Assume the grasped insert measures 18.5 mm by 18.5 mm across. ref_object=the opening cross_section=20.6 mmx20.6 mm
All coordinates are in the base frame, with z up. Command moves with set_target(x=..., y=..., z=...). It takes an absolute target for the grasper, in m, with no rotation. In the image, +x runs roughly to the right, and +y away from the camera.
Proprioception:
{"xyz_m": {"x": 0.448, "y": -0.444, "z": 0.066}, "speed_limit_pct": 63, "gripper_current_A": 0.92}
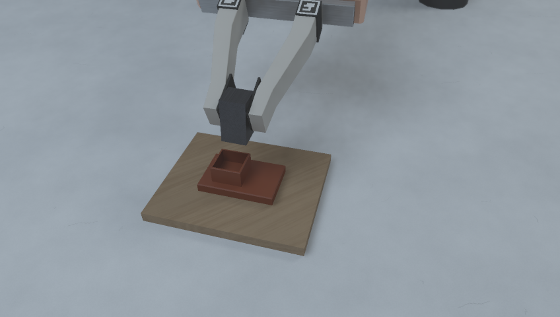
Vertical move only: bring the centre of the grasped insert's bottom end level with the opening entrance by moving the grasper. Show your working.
Now at {"x": 0.448, "y": -0.444, "z": 0.066}
Move by {"x": 0.000, "y": 0.000, "z": -0.020}
x: 0.448 + 0.000 = 0.448
y: -0.444 + 0.000 = -0.444
z: 0.066 - 0.020 = 0.046
Final answer: set_target(x=0.448, y=-0.444, z=0.046)
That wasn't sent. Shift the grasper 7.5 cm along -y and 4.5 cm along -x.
set_target(x=0.403, y=-0.519, z=0.066)
